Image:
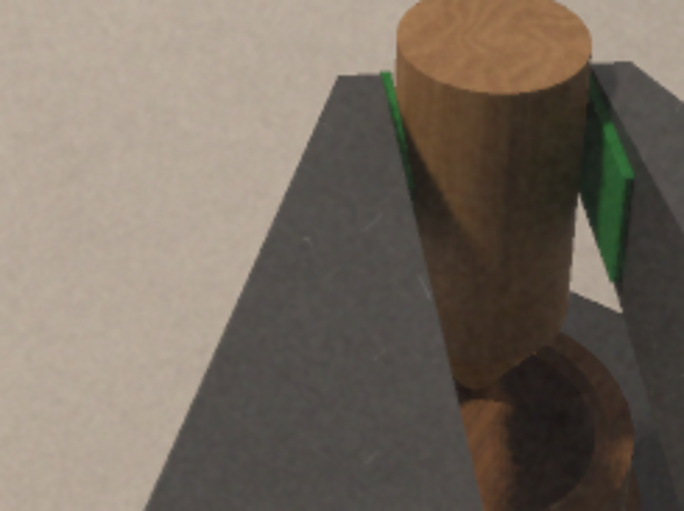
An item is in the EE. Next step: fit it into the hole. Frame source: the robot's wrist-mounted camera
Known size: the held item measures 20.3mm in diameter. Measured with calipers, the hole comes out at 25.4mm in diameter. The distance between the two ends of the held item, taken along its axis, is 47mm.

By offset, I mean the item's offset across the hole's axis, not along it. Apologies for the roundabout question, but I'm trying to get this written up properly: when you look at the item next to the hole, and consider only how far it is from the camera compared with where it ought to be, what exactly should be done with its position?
Move it closer to the camera

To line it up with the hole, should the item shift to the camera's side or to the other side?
the camera's side

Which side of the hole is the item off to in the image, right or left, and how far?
Left, 1.7 mm

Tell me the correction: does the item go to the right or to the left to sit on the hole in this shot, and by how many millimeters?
To the right, 1.7 millimeters

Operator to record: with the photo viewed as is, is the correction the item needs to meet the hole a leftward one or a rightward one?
Rightward
